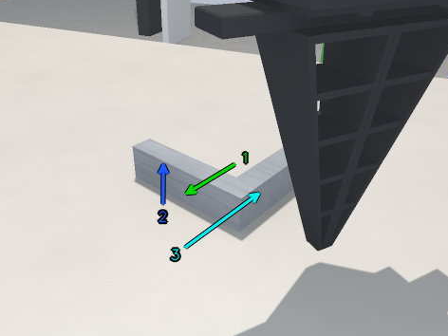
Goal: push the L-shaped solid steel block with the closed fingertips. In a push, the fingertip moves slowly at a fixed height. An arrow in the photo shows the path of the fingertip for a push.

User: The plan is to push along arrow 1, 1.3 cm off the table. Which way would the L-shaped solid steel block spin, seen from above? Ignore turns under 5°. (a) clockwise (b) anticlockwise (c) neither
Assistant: b
